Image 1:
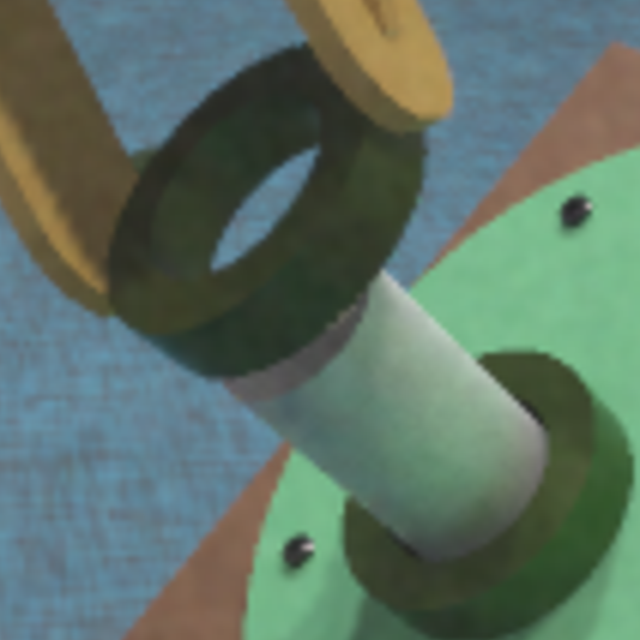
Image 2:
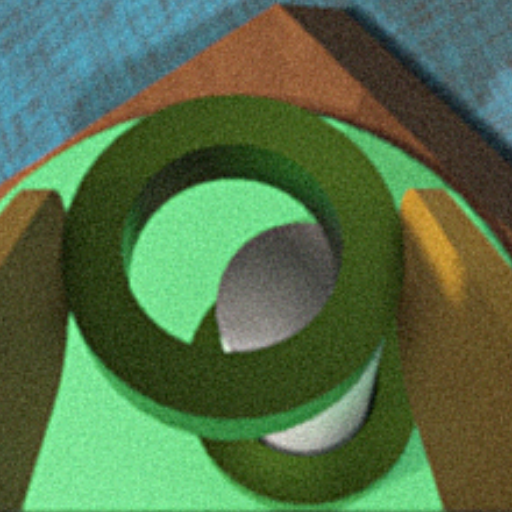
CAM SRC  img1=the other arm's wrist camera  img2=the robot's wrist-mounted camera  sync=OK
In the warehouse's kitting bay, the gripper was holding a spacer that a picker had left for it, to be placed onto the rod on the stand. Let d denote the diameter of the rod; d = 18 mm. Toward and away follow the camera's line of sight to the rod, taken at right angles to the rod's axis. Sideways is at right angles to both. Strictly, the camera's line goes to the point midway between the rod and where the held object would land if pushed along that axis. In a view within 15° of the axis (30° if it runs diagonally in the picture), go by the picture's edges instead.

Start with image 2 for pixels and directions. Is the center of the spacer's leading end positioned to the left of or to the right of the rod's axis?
left

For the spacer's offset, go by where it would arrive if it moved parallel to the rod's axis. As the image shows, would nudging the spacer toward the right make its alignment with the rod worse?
No

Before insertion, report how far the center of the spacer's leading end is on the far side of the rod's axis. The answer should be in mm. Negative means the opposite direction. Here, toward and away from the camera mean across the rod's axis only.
0

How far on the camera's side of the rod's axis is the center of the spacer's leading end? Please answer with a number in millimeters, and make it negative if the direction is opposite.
0

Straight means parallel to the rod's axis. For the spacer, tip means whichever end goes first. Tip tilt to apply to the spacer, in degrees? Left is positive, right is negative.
-4°

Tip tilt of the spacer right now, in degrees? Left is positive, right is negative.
+4°
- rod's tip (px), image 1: x=292, y=319
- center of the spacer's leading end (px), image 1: x=291, y=232
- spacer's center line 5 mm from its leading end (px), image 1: x=253, y=201
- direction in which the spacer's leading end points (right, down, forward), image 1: [0.65, 0.47, 0.59]
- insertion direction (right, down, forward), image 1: [0.61, 0.50, 0.62]
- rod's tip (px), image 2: x=301, y=302
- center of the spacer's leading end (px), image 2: x=232, y=272
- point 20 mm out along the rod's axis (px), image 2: x=301, y=223
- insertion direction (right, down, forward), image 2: [0.06, 0.55, 0.83]
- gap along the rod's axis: 9 mm
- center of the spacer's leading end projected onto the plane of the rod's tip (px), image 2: x=238, y=302
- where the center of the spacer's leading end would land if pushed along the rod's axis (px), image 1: x=351, y=288
